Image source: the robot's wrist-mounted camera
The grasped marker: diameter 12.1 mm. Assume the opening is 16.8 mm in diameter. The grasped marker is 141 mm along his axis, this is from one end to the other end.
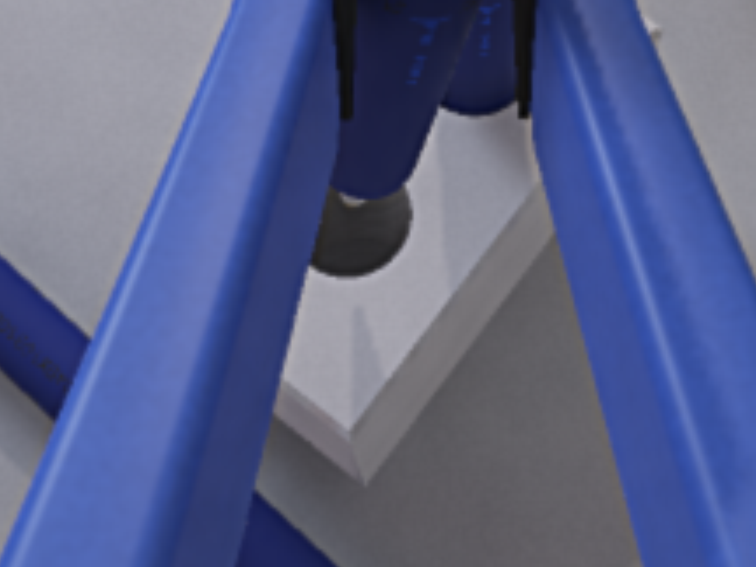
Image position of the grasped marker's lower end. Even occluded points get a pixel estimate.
(350, 203)
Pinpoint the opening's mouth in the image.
(348, 215)
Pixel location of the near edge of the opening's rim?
(359, 277)
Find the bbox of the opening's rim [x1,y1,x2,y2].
[284, 153, 412, 278]
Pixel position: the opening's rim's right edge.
(411, 203)
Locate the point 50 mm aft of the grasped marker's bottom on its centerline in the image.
(393, 60)
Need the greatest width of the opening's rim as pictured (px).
128 px
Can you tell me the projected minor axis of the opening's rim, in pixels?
123 px
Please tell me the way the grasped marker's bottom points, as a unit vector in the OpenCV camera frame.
[-0.15, 0.43, 0.89]
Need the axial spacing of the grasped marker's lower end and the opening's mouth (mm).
8.6 mm
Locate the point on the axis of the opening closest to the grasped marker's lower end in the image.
(345, 196)
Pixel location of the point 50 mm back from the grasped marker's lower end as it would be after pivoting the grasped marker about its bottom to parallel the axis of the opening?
(326, 62)
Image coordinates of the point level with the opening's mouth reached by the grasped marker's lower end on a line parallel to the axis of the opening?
(353, 221)
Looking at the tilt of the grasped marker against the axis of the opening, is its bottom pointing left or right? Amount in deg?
Left, 8 degrees
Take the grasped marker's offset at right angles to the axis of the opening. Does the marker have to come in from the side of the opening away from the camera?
No
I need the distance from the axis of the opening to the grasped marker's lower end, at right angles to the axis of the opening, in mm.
1.1 mm
